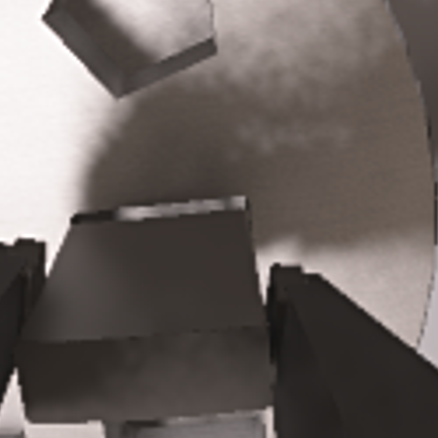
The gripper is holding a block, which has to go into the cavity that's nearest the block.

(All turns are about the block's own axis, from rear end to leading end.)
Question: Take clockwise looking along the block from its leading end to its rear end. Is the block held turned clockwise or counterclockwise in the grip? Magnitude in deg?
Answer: 12° clockwise

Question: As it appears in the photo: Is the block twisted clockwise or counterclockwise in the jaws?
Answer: counterclockwise

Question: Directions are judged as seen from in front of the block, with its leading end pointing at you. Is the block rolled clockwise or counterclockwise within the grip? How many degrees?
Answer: 12° clockwise

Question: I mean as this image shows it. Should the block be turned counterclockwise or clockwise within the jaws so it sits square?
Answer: clockwise
